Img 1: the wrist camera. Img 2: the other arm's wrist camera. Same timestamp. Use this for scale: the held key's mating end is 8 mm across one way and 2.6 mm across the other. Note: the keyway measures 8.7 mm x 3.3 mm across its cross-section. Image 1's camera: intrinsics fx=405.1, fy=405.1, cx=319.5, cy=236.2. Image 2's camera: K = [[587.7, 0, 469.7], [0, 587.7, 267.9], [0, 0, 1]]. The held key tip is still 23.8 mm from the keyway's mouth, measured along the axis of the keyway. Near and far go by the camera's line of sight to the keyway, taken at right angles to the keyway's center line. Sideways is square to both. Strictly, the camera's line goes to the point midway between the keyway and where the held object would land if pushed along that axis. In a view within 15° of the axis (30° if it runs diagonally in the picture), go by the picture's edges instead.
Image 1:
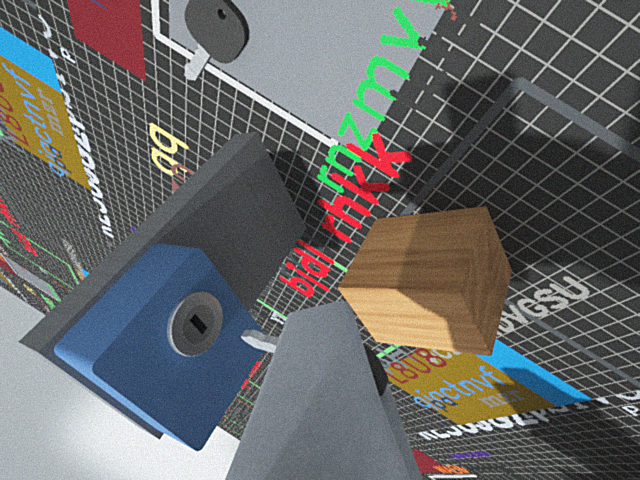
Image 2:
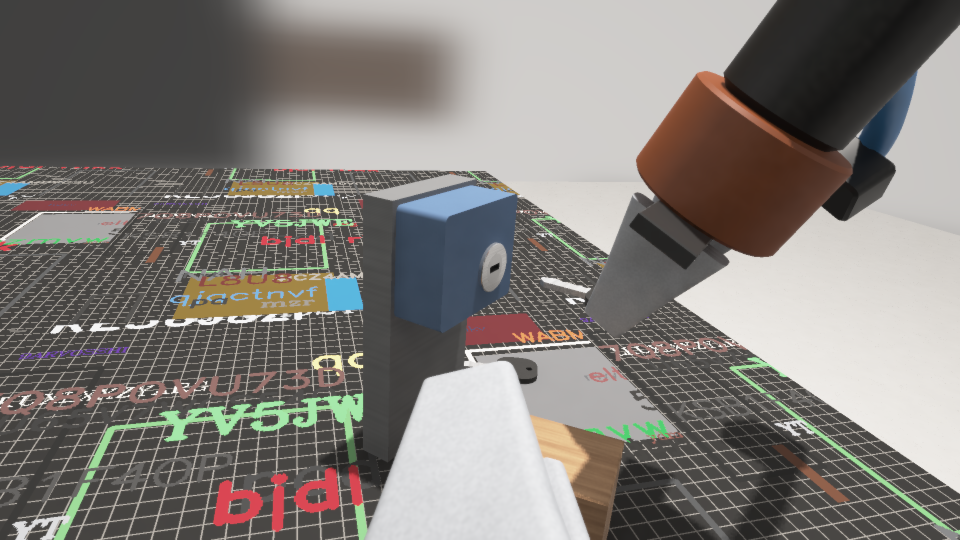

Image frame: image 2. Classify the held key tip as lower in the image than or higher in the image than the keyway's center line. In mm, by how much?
Higher, 0.1 mm
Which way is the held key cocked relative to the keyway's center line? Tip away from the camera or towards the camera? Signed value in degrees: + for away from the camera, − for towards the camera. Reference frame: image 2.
0
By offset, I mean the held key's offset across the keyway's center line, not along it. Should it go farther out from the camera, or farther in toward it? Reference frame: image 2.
Farther in toward the camera, 0.9 mm.
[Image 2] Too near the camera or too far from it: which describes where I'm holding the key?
Too far from it.
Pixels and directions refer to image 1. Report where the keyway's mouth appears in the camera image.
(198, 324)
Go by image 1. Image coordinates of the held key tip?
(244, 335)
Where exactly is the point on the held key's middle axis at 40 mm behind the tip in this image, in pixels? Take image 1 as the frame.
(348, 364)
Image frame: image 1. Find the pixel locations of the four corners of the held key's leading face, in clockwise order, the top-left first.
(245, 330), (248, 334), (244, 340), (240, 336)
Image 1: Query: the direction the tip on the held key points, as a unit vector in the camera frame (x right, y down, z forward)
[-0.82, -0.06, 0.57]
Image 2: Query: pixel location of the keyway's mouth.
(494, 268)
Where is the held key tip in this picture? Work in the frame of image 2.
(541, 280)
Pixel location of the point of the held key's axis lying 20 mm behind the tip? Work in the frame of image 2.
(583, 291)
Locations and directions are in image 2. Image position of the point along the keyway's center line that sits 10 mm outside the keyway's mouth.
(513, 273)
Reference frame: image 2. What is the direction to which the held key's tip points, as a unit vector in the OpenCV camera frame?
[-0.85, -0.23, 0.48]
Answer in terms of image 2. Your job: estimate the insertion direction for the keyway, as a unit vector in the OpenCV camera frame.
[-0.84, -0.23, 0.48]
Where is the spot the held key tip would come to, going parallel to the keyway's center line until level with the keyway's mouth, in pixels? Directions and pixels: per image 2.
(495, 268)
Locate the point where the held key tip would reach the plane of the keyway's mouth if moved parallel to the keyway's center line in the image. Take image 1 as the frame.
(197, 322)
